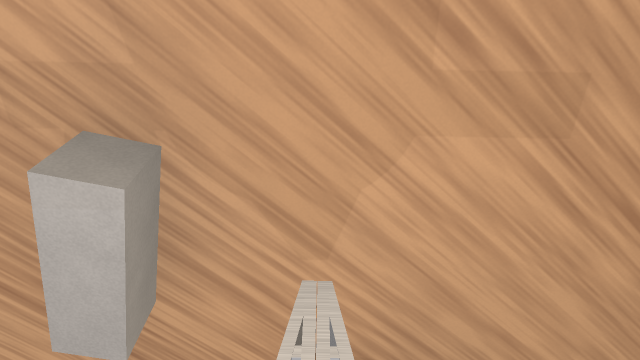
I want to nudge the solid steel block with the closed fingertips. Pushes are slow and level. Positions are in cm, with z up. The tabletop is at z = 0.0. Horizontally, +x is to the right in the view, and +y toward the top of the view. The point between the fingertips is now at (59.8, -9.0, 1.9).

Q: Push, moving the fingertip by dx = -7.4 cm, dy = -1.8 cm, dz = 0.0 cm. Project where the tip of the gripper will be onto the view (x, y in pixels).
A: (71, 346)

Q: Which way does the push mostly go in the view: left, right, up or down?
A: left

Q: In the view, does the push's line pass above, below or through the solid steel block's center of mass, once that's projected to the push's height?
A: Below it

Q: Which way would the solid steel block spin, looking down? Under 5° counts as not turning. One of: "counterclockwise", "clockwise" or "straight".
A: clockwise
